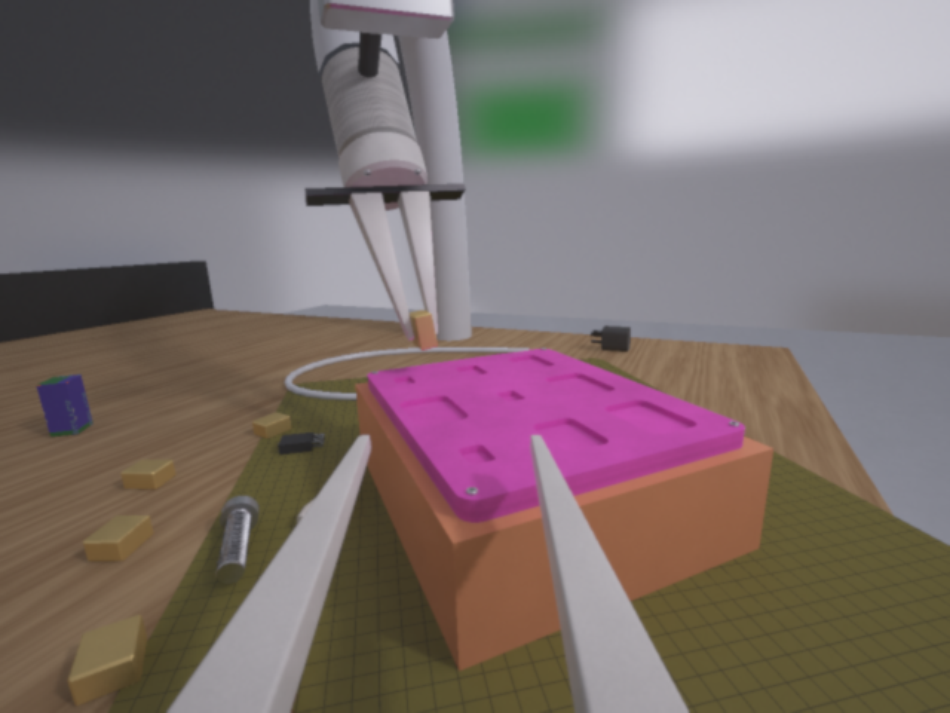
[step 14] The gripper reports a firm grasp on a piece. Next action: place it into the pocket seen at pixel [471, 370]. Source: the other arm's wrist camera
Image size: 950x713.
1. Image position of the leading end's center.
[425, 346]
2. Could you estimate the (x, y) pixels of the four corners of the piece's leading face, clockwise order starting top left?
[414, 345], [428, 342], [436, 346], [422, 350]
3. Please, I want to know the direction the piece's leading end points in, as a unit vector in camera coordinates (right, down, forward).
[0.16, 0.94, 0.29]
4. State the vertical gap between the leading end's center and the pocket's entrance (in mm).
19
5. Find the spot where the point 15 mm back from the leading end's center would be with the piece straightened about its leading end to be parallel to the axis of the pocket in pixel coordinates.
[424, 324]
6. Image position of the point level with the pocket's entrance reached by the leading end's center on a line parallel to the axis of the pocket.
[427, 373]
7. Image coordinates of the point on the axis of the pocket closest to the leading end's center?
[470, 343]
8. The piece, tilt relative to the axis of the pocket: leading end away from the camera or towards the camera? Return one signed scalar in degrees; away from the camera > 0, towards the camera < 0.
2
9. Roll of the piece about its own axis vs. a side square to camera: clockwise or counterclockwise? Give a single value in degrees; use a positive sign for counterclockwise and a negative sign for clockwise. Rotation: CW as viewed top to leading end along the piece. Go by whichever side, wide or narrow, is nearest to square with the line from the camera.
15
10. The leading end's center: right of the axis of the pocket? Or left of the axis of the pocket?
left
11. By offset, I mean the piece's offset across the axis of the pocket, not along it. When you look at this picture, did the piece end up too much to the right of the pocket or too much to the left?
left
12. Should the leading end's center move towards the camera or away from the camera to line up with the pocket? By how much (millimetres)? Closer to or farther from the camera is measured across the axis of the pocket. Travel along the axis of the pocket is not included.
Hard to tell from this view: somewhere between 9 mm towards and 6 mm away. A closer look or another angle would help.
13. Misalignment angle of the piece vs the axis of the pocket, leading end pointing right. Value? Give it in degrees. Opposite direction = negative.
8
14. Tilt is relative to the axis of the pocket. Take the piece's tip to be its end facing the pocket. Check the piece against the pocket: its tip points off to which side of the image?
Right
